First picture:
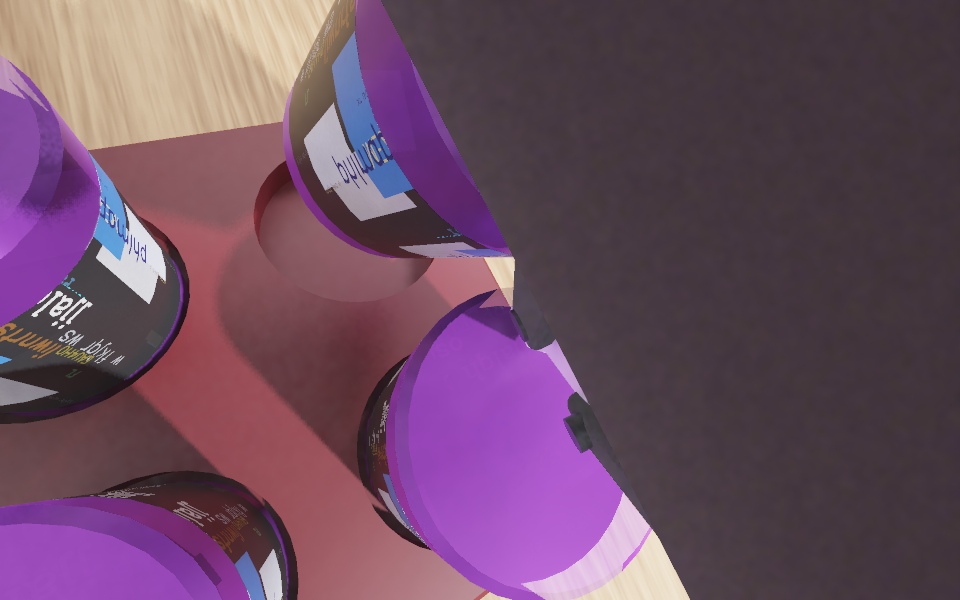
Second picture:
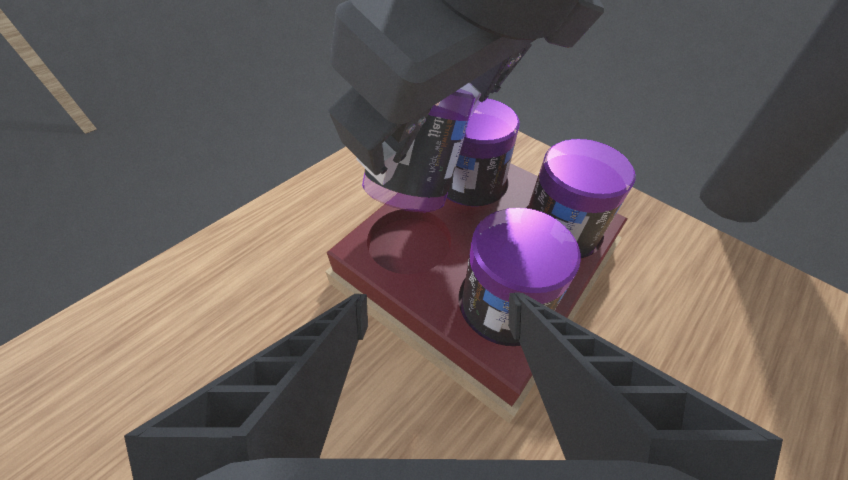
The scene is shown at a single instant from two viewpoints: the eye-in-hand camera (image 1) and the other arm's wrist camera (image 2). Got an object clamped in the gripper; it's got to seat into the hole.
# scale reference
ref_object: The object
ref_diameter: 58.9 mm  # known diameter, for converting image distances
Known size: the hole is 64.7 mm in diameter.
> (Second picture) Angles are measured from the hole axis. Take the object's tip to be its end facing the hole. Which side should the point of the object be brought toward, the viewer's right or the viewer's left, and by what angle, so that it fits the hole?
The viewer's right, 15.3°
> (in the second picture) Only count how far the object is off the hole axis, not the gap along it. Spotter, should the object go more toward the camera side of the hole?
Yes
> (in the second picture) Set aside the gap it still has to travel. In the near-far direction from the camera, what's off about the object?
It's too far from the camera.
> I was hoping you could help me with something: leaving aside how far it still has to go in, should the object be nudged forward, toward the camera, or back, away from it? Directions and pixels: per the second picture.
forward
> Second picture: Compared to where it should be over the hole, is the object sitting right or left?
left
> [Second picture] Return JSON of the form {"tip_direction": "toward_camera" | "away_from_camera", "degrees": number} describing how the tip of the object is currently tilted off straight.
{"tip_direction": "toward_camera", "degrees": 23.9}
